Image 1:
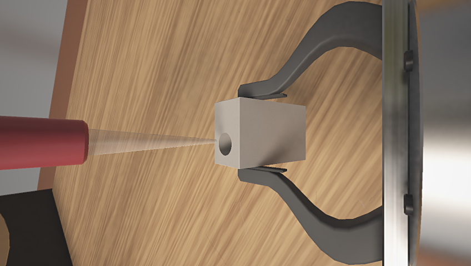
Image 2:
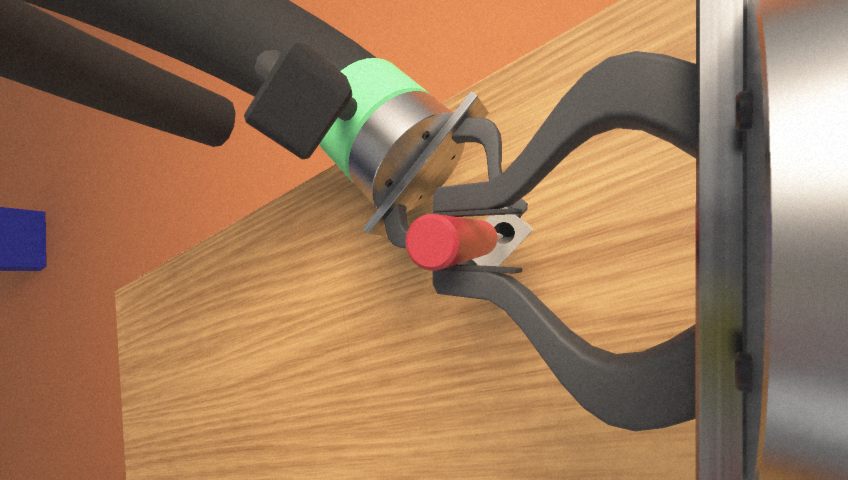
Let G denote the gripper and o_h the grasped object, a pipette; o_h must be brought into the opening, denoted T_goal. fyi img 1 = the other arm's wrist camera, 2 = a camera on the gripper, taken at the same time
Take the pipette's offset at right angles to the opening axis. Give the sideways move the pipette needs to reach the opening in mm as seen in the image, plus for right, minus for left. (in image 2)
+0.8 mm
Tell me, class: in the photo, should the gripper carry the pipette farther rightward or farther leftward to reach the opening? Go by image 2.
It should carry it farther rightward.
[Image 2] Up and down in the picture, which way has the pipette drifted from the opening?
Down
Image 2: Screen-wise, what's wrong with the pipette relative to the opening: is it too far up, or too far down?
It's too far down on the screen.
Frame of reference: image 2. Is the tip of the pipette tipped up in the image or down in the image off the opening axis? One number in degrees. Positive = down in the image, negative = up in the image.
3
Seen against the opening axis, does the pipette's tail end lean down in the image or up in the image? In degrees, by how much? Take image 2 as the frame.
Up, 3°
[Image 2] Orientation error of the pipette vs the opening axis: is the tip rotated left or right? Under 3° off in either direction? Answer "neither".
Right
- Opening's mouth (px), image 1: x=224, y=144
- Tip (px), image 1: x=215, y=141
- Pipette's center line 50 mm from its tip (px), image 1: x=83, y=142
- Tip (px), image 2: x=501, y=236
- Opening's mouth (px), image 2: x=503, y=232
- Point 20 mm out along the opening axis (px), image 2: x=500, y=235
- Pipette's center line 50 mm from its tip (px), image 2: x=479, y=238
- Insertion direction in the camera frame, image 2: [0.28, -0.08, 0.96]
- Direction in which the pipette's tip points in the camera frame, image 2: [0.36, -0.02, 0.93]
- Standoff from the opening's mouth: 5.1 mm
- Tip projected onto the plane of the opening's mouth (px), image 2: x=501, y=235
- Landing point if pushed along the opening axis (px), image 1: x=224, y=140
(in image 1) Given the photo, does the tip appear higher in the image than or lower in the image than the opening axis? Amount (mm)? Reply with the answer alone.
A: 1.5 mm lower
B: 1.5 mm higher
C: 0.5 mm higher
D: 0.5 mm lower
B
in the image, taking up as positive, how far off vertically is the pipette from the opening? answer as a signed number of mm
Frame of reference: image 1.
+1.5 mm
